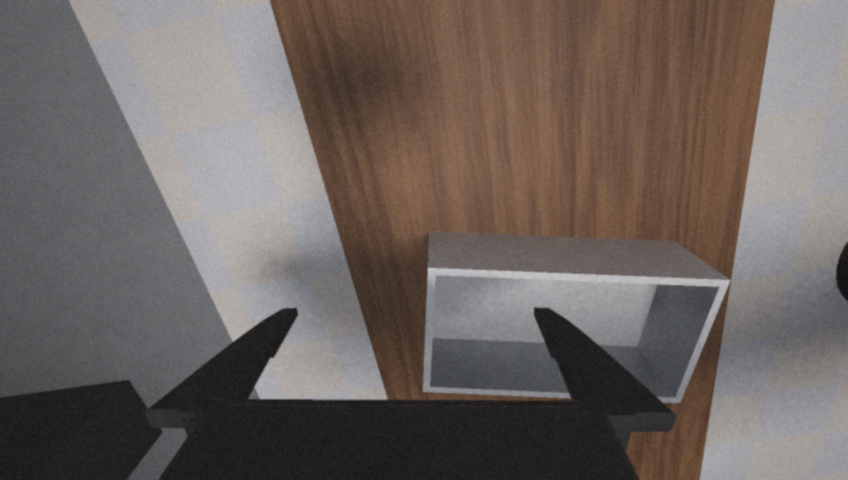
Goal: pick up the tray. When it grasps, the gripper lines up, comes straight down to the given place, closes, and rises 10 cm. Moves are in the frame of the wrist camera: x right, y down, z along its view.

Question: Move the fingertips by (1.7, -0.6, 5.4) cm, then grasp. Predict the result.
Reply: It's held firmly, and lifts cleanly.

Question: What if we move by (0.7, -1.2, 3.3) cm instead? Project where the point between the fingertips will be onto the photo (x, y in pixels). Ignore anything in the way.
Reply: (428, 278)

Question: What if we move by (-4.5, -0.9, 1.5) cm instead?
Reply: (324, 286)

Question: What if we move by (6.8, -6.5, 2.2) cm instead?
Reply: (548, 177)

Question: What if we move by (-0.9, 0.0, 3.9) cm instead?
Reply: (400, 297)
